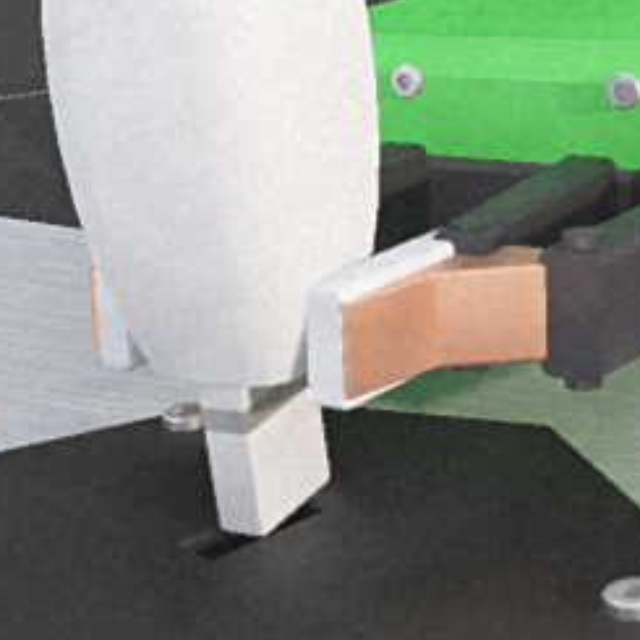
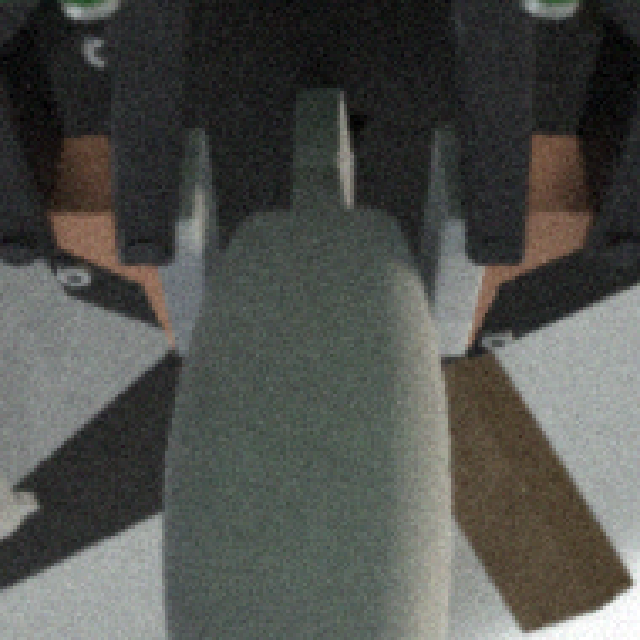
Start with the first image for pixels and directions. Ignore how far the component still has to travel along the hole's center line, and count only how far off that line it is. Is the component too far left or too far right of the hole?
right
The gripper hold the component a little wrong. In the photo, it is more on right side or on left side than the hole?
Right side
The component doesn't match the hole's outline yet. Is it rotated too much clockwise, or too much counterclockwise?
It's rotated too much counterclockwise.
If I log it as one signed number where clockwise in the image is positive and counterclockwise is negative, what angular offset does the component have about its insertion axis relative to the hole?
-22.7°
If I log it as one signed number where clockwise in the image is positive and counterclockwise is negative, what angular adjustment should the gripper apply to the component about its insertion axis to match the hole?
22.7°
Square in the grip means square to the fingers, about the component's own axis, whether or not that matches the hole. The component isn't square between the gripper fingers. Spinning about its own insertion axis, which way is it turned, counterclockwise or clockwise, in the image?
counterclockwise
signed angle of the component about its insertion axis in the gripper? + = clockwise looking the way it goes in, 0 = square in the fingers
-7.0°
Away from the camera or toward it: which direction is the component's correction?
Toward the camera.
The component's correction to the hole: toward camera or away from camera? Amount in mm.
Toward camera, 4.9 mm.
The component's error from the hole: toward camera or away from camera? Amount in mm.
Away from camera, 4.9 mm.
